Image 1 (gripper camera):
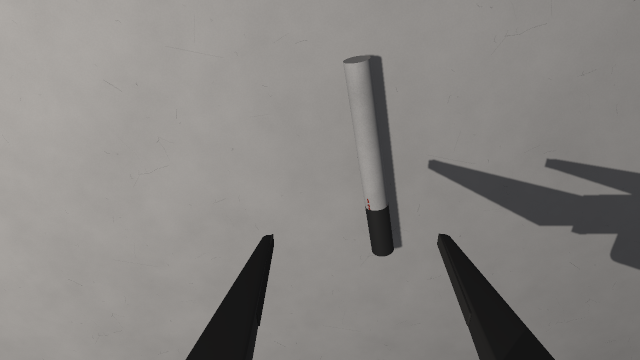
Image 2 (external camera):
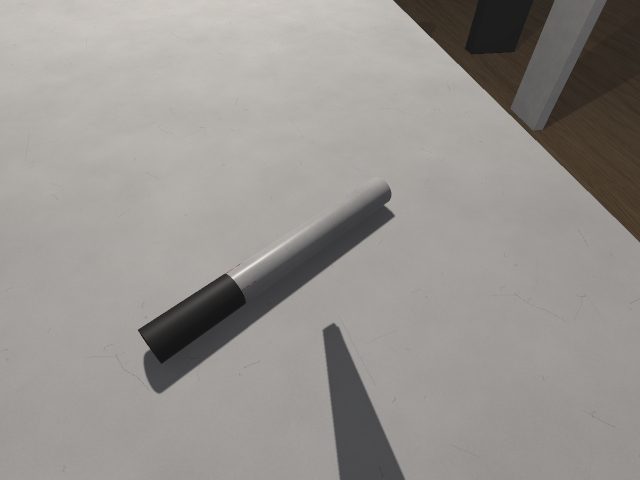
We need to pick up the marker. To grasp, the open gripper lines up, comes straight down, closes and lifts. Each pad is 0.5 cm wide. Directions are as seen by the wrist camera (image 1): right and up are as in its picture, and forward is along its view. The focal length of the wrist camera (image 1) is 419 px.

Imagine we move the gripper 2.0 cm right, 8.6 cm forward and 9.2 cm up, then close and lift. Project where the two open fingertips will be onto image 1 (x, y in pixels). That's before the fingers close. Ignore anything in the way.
(323, 62) and (430, 61)

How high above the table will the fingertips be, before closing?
0.3 cm

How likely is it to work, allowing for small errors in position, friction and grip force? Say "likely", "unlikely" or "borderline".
likely

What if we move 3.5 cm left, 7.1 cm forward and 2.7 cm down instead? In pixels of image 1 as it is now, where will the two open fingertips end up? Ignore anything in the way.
(224, 270) and (338, 269)

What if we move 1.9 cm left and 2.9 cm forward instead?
(238, 230) and (376, 229)

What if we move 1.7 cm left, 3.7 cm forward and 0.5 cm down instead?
(246, 238) and (379, 238)

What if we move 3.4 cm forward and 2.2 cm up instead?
(281, 181) and (417, 180)

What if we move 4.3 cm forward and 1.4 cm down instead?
(283, 254) and (412, 254)

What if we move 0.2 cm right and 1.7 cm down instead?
(278, 282) and (442, 282)

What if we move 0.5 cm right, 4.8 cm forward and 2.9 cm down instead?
(295, 284) and (421, 284)

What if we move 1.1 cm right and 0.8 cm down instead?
(301, 259) and (465, 258)
